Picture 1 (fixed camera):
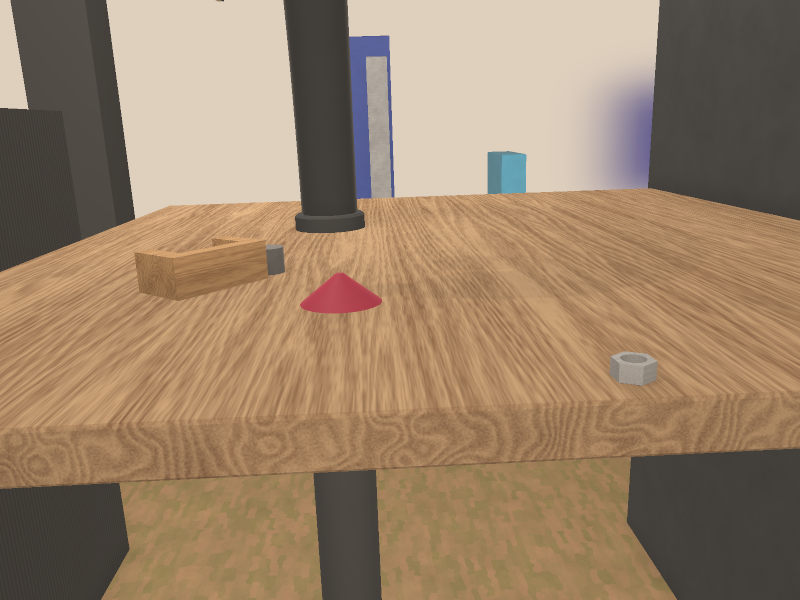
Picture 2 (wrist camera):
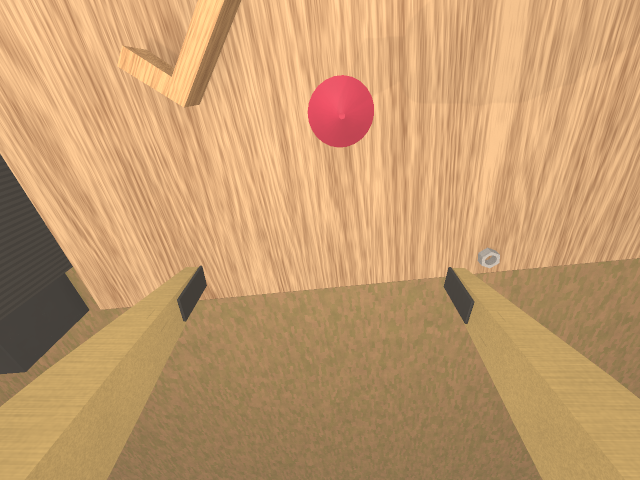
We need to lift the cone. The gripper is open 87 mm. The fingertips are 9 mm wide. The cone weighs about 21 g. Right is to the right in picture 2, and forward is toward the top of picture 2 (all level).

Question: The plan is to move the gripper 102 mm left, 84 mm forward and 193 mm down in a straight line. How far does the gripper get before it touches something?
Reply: About 207 mm
